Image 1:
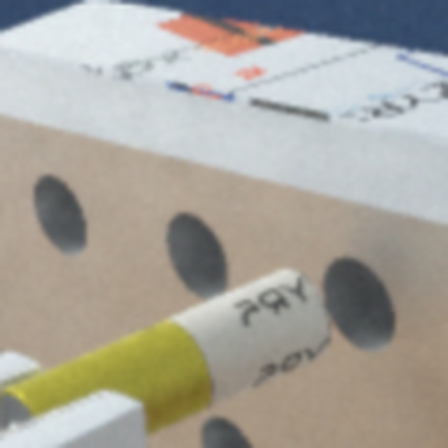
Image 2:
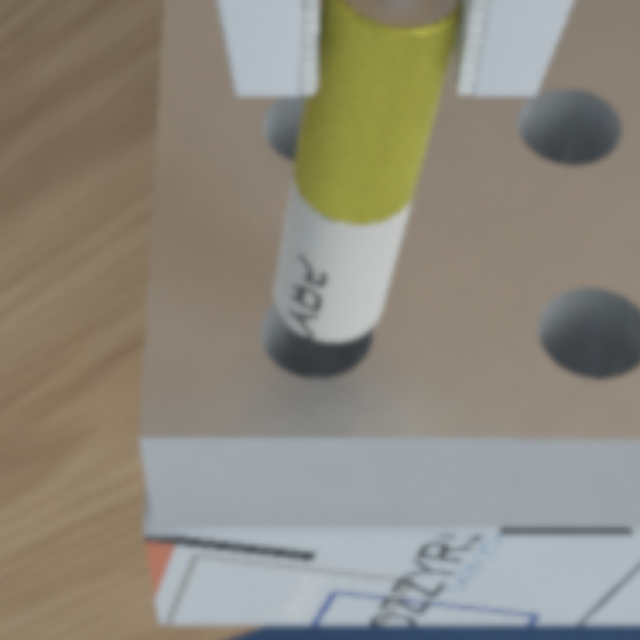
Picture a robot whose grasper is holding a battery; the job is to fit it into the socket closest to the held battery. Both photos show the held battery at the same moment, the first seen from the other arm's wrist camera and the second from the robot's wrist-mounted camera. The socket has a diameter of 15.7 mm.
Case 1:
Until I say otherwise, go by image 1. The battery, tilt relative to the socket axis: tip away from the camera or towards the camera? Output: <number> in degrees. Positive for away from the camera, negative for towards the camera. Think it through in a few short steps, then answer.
Tip at (303, 312)
30 mm back along its center line: (140, 385)
If it were straight, that would be at (154, 391)
The difference has a component of 10.2 px away from the camera
At about 3.62 px/mm, that's 10.2 / 3.62 = 2.8 mm
Its back end leans asin(2.8 / 30) = 5° that way, so its tip points towards the camera
Final answer: -5
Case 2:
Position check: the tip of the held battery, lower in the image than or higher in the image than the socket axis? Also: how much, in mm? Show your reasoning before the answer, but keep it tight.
Tip at (303, 312), socket at (358, 305)
Gap along the axis ≈ 10.3 mm
Pushed straight in, it lands at (351, 287)
Its miss has a component of 18.6 px up in the image
Scale that way ≈ 6.5 px/mm
Offset = 18.6 / 6.5 = 2.9 mm
Final answer: Higher, 2.9 mm
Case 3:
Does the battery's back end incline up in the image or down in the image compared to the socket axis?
Up
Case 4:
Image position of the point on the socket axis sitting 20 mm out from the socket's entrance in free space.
(264, 354)
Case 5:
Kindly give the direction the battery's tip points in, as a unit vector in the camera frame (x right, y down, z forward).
[0.81, -0.37, 0.46]
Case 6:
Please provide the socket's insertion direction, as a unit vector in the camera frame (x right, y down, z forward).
[0.74, -0.40, 0.54]
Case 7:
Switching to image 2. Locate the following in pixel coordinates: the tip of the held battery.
(327, 299)
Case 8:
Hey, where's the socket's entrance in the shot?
(317, 332)
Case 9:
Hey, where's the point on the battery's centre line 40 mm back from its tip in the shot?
(379, 59)
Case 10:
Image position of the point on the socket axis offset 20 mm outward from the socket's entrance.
(320, 234)
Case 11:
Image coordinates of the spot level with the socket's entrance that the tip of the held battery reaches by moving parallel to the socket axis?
(325, 347)
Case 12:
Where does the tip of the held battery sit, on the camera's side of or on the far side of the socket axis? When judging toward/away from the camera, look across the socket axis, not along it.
Camera's side
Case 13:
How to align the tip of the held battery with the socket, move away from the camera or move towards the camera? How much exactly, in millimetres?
Away, 2.6 mm
